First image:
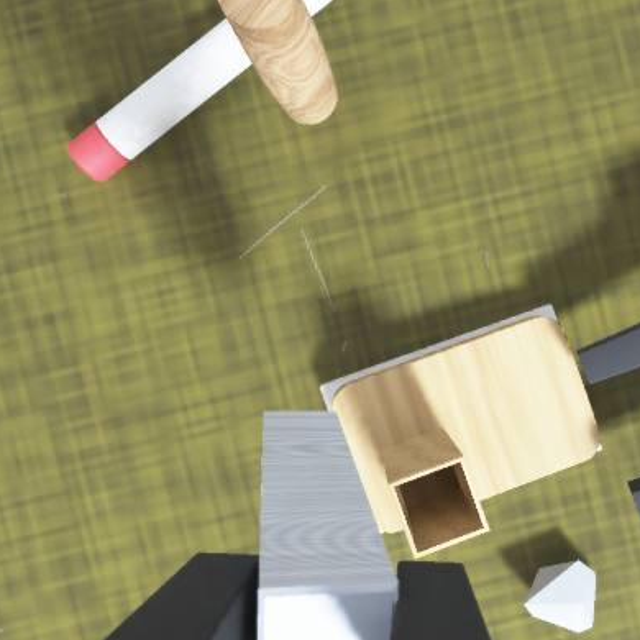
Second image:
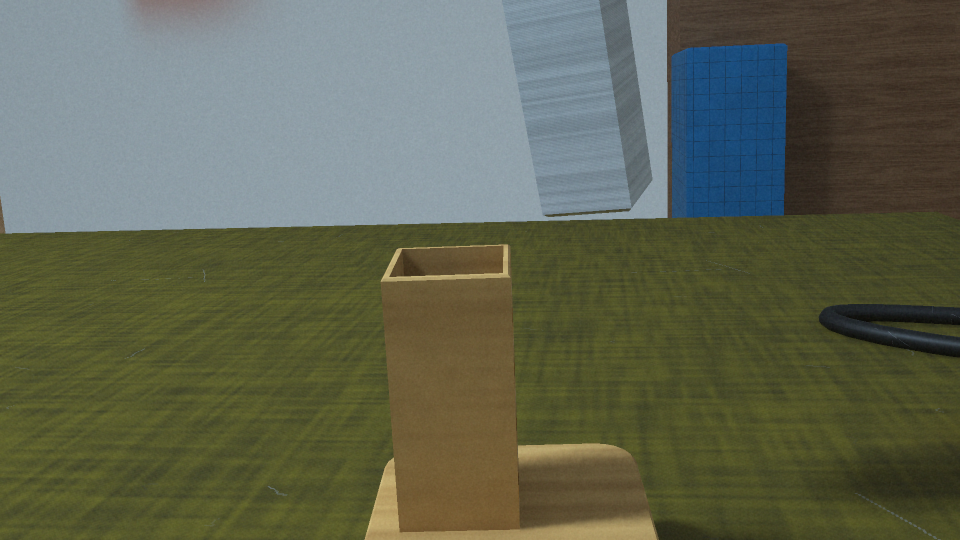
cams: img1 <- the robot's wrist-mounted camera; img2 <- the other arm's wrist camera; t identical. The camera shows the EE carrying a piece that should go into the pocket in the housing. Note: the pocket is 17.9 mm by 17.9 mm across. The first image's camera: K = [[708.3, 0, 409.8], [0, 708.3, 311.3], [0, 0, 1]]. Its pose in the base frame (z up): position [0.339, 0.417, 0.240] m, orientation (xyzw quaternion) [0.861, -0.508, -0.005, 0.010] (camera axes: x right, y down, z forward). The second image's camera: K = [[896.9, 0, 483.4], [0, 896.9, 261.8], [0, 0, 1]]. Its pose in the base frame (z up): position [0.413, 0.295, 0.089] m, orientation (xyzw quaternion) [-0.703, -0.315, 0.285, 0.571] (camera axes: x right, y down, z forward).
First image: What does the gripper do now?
Tilt the piece's tail end 7 deg left and 7 deg up in the image, pivoting on its tip. Turn it 22 deg counterclockwise, as seen from its tail end. Move the piece 34.8 mm right and 16.9 mm down in the image. Then push it straight in.
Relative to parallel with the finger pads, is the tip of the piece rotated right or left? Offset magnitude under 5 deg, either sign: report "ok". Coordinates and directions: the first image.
Left
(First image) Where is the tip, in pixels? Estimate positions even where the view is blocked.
(298, 444)
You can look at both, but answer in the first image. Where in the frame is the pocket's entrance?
(439, 507)
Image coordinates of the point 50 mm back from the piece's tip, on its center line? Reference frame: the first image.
(310, 531)
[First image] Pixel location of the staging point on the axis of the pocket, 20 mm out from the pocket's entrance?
(449, 531)
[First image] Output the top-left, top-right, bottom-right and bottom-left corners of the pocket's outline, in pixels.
(393, 486), (460, 461), (484, 528), (417, 553)
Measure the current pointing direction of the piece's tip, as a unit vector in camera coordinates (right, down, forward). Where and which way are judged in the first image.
[-0.19, -0.12, 0.97]
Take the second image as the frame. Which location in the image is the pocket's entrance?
(449, 260)
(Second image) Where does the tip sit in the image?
(599, 200)
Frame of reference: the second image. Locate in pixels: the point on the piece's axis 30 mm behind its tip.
(573, 45)
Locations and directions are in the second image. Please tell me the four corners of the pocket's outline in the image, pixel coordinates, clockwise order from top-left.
(402, 249), (503, 245), (502, 273), (389, 276)
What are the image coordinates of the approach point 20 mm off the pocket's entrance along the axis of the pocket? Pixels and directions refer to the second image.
(442, 140)
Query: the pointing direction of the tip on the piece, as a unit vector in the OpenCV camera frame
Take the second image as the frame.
[0.20, 0.93, 0.32]
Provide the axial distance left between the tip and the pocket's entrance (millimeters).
3.8 mm
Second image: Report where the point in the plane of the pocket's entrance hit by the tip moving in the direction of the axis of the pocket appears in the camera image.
(599, 219)
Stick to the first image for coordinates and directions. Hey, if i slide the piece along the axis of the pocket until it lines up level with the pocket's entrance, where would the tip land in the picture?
(300, 441)
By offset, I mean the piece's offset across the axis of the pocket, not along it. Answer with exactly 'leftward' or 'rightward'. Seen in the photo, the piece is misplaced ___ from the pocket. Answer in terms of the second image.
rightward
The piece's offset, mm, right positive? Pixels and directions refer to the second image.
27.2 mm
